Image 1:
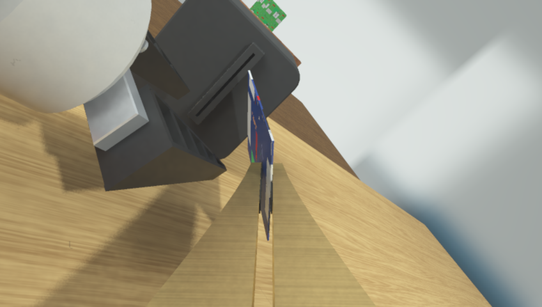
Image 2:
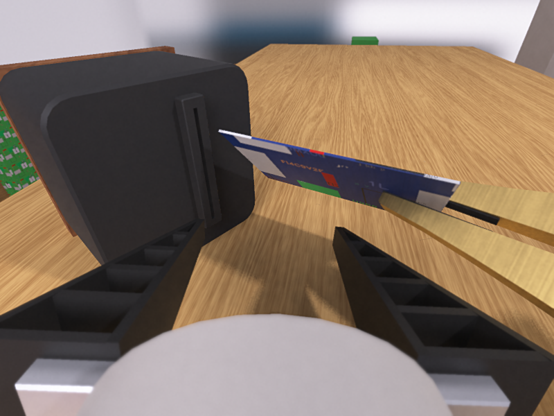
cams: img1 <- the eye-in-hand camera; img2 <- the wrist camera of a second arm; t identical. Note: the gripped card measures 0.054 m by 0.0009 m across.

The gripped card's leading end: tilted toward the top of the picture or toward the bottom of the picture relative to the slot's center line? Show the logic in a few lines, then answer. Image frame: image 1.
Leading end at [248, 111]
50 mm back along its center line: [259, 152]
If it were straight, that would be at [242, 138]
The difference has a component of 14.8 px toward the bottom of the picture
At about 1.83 px/mm, that's 14.8 / 1.83 = 8.1 mm
Its tail end leans asin(8.1 / 50) = 9° that way, so its leading end points toward the top of the picture
Answer: Up

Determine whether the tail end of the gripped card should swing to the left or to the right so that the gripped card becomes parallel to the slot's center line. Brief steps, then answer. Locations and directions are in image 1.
Leading end at [248, 111]
50 mm back along its center line: [259, 152]
If it were straight, that would be at [242, 138]
The difference has a component of 16.3 px to the right
At about 1.96 px/mm, that's 16.3 / 1.96 = 8.3 mm
Its tail end leans asin(8.3 / 50) = 10° that way, so its leading end points to the left
Answer: Left

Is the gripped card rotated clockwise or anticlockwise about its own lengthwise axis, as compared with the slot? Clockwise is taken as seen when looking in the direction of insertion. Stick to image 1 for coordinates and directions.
Anticlockwise

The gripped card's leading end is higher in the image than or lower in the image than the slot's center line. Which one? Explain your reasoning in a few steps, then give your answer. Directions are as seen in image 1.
Leading end at [248, 111], slot at [224, 86]
Gap along the axis ≈ 4.4 mm
Pushed straight in, it lands at [248, 109]
Its miss has a component of 23.9 px toward the bottom of the picture
Scale that way ≈ 1.55 px/mm
Offset = 23.9 / 1.55 = 15.4 mm
Answer: Lower

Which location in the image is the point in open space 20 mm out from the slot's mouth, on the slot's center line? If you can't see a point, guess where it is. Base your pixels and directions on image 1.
[220, 93]

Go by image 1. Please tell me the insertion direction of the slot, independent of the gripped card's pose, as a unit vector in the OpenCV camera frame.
[0.00, -0.38, 0.93]

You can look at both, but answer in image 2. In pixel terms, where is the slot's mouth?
[205, 169]

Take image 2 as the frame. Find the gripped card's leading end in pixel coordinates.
[247, 157]

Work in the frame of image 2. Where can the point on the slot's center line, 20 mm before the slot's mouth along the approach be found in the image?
[234, 185]

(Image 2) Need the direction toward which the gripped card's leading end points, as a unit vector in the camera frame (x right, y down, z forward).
[-0.87, -0.27, 0.41]

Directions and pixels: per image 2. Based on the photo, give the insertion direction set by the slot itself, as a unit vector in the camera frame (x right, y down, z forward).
[-0.73, -0.38, 0.57]

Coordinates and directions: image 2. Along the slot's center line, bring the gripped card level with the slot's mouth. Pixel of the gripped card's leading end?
[241, 155]
